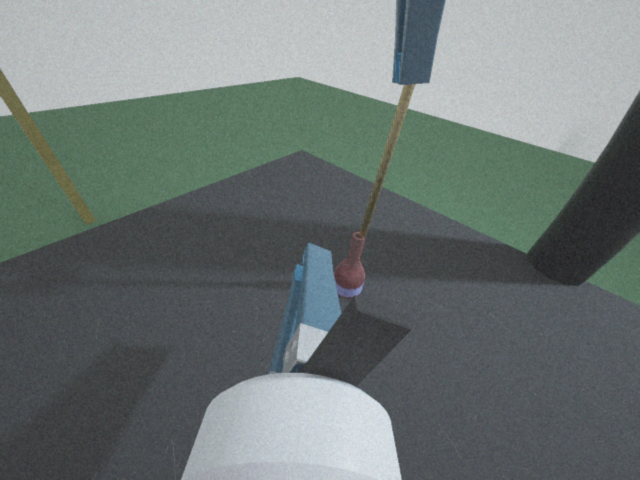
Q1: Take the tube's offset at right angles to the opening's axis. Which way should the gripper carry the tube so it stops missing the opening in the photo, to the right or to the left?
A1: It should carry it to the left.
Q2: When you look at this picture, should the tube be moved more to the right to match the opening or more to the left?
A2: left
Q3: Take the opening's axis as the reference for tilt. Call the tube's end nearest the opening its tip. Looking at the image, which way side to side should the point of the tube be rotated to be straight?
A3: Right
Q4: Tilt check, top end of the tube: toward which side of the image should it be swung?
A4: Left
